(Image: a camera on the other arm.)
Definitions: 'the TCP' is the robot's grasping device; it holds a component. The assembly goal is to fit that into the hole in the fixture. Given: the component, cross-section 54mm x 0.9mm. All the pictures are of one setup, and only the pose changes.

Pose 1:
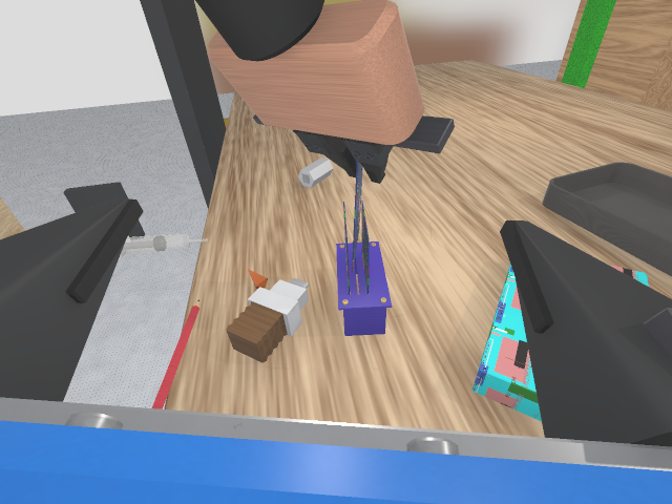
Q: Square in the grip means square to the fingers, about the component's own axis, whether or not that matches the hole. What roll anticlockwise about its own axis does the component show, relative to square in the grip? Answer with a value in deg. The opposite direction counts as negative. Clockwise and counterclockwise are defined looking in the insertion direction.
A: 31.9
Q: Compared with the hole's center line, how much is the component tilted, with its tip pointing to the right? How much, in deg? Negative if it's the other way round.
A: -3.5
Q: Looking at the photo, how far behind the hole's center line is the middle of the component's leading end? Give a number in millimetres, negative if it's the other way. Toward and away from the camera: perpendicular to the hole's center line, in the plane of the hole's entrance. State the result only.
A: -8.7
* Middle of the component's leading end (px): [355, 249]
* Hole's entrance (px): [356, 271]
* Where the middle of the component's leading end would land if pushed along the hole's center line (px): [356, 278]

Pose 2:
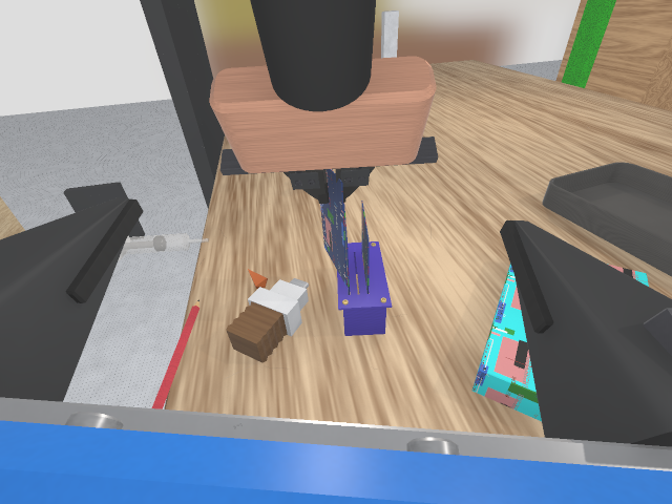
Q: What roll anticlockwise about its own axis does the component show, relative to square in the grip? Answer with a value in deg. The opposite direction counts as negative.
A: 18.4
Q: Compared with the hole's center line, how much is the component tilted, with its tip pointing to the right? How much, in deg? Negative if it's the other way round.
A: 0.0
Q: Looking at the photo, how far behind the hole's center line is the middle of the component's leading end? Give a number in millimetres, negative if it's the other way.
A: -1.0
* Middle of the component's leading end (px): [335, 265]
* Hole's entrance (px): [356, 271]
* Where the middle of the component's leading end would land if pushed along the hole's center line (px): [335, 273]

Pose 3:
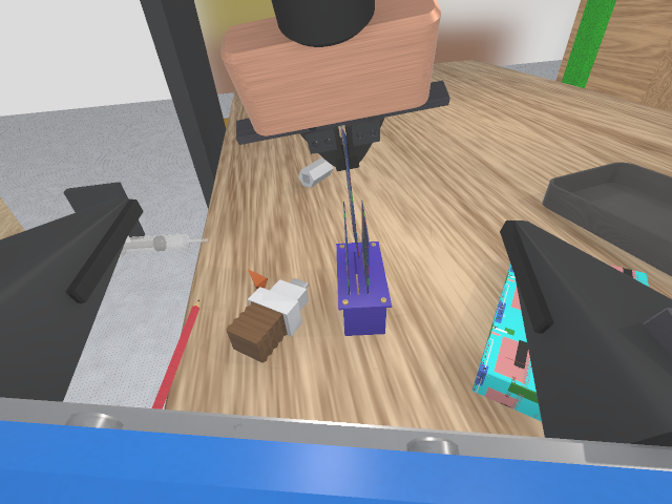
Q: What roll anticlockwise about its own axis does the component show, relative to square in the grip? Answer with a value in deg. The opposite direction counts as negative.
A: 0.6
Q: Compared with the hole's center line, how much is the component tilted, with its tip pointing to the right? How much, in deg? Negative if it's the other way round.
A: 4.7
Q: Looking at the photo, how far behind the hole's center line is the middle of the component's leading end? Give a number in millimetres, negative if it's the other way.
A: 2.8
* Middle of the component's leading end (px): [355, 242]
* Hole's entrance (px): [356, 271]
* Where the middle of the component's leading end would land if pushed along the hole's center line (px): [356, 269]

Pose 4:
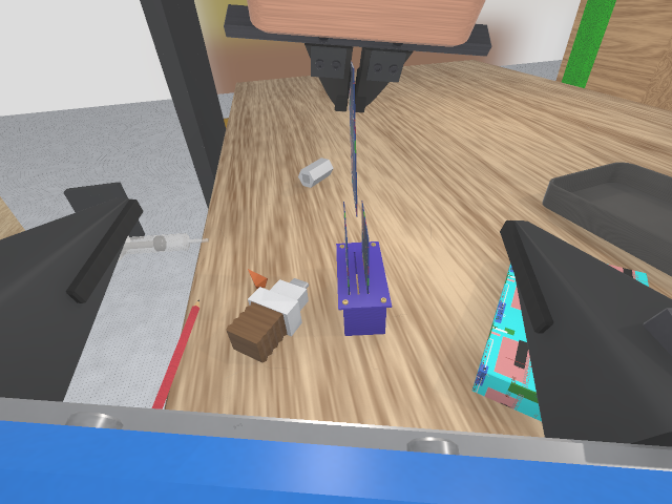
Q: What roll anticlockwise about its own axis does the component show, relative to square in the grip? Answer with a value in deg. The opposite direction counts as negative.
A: 0.0
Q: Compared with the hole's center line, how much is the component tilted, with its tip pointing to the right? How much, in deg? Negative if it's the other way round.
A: 0.2
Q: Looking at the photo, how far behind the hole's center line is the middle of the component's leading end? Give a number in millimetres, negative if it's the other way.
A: 0.2
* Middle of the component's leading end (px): [354, 197]
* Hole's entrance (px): [356, 271]
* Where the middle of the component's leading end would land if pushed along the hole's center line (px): [356, 271]

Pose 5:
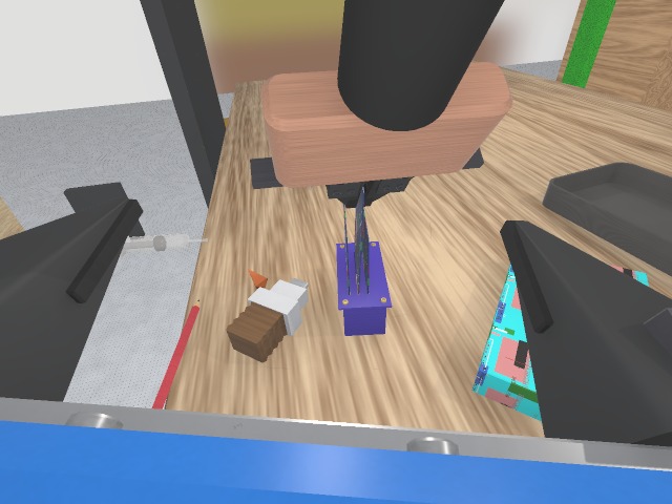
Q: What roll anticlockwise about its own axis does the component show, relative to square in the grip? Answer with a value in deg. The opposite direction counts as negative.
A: -8.7
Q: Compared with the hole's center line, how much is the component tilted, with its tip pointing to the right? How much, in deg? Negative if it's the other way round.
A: -2.6
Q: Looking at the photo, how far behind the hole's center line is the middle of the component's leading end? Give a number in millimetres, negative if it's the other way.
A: -10.1
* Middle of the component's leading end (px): [356, 267]
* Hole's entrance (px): [356, 271]
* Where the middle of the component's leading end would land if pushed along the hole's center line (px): [356, 279]

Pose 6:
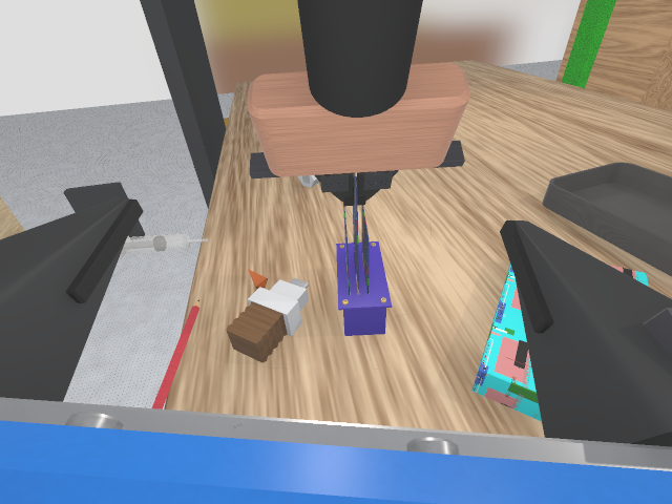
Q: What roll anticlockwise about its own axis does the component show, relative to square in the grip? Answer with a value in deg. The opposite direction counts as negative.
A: 0.0
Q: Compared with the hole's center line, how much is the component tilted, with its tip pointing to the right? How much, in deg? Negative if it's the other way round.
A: 0.0
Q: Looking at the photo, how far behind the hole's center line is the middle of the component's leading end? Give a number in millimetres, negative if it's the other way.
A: 0.0
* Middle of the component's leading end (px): [356, 267]
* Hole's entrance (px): [356, 271]
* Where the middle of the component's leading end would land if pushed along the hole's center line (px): [356, 271]

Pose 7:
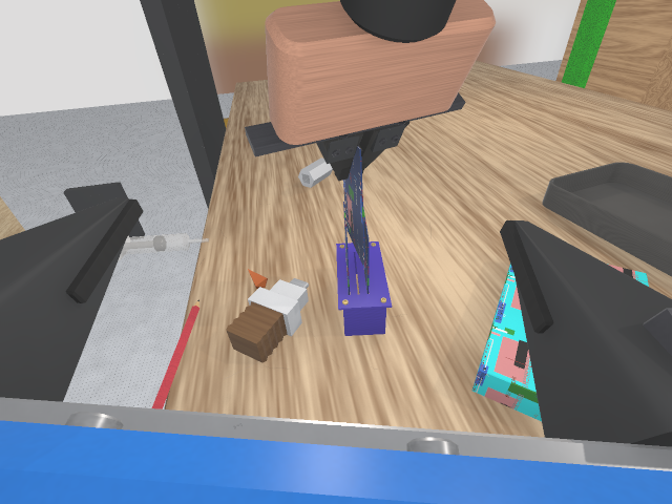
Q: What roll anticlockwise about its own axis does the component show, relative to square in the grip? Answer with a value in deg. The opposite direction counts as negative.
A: -12.5
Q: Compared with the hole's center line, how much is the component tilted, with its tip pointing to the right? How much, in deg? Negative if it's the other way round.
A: 1.7
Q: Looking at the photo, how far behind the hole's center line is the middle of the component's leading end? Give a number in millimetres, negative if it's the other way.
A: -7.0
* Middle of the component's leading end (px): [355, 248]
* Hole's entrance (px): [356, 271]
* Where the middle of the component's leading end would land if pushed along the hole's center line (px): [356, 277]

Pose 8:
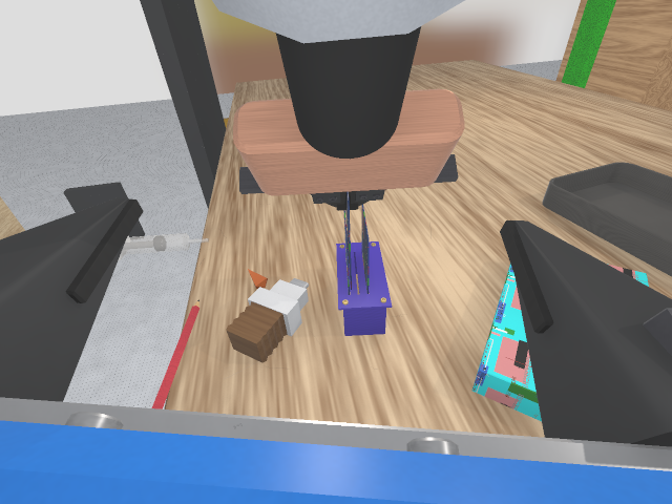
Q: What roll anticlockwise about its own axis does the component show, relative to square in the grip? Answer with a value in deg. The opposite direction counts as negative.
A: 0.0
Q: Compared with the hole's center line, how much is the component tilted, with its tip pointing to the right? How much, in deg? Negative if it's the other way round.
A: -0.3
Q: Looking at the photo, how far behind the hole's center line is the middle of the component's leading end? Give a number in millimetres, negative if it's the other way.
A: 4.9
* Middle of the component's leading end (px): [349, 264]
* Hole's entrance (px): [356, 271]
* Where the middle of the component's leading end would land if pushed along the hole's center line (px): [349, 267]
